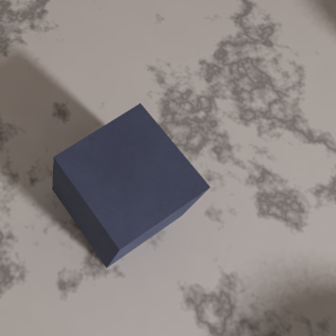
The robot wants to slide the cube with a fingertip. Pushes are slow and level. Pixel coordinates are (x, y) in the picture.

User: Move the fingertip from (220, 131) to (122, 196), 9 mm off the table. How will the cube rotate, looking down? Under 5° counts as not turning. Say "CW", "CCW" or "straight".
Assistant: straight
